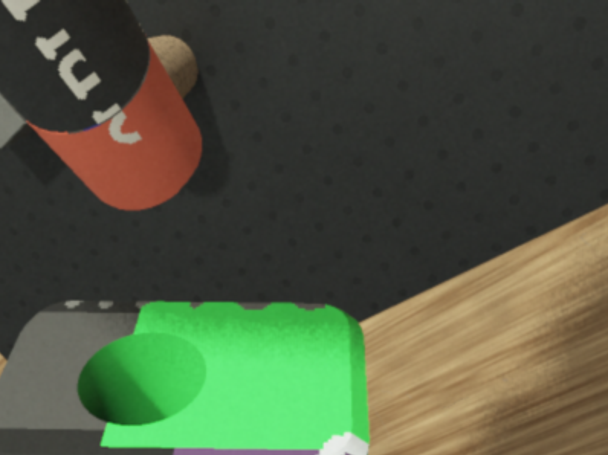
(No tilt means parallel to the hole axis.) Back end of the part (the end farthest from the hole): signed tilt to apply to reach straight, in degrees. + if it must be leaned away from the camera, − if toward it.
22°

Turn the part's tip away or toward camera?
toward

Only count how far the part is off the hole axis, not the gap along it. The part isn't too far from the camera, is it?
Yes, it is.

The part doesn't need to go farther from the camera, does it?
No, it doesn't.

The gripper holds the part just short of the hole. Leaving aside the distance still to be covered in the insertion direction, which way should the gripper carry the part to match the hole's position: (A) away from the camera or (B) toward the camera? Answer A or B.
B

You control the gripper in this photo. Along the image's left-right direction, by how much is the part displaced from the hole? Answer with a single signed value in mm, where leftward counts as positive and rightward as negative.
-5 mm

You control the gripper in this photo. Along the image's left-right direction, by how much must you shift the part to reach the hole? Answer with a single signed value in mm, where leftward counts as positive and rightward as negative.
+5 mm

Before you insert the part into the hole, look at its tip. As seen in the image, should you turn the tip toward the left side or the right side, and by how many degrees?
The left side, 19 degrees

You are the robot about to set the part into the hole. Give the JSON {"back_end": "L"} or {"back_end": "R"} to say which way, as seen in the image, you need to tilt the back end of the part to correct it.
{"back_end": "R"}

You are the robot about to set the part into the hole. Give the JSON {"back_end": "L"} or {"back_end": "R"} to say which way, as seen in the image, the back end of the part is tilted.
{"back_end": "L"}
